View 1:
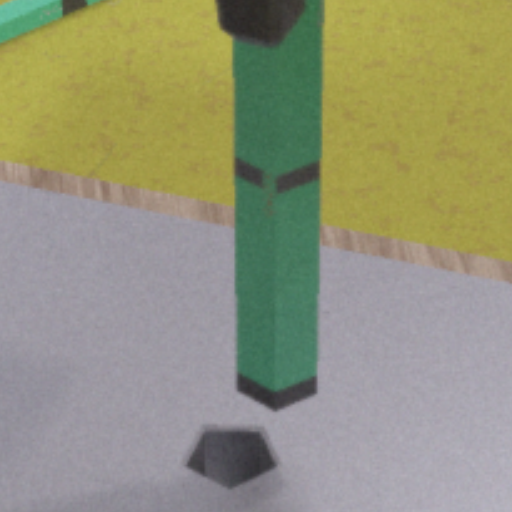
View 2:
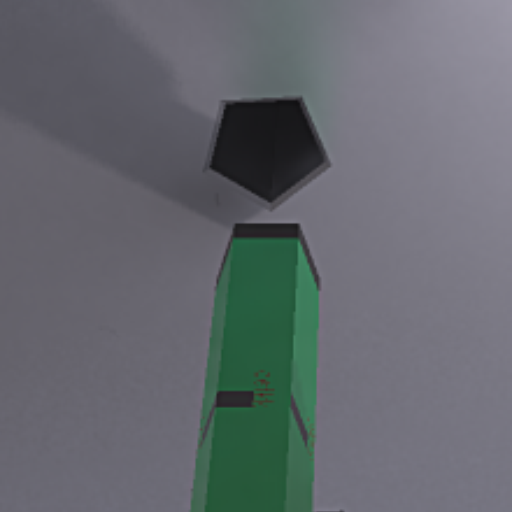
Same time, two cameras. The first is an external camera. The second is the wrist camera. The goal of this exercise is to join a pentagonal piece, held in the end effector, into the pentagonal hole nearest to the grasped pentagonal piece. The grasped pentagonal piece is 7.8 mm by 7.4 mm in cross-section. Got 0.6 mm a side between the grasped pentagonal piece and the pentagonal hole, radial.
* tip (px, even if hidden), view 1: (277, 387)
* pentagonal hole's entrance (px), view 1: (231, 453)
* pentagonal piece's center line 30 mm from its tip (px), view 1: (278, 127)
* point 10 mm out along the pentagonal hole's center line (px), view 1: (230, 376)
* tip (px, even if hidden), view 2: (268, 260)
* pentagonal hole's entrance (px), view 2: (265, 149)
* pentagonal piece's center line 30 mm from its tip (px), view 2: (252, 469)
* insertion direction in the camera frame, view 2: [0.00, -0.51, 0.86]
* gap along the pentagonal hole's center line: 9.7 mm
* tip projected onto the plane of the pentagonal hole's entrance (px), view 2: (272, 205)
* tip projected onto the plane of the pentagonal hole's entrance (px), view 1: (277, 462)

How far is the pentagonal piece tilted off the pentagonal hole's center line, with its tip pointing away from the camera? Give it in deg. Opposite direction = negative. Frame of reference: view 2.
0.0

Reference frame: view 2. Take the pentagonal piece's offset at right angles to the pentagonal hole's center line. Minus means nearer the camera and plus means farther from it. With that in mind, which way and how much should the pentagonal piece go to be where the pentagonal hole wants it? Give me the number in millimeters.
-4.7 mm

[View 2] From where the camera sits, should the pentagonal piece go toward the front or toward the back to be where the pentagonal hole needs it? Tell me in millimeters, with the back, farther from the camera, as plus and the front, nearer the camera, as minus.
-4.7 mm

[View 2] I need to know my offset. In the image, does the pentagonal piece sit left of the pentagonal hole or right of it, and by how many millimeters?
Right of it, 0.9 mm

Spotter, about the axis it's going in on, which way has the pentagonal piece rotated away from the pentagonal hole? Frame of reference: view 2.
Clockwise

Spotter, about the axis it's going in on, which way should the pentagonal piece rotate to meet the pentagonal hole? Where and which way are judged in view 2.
Counterclockwise
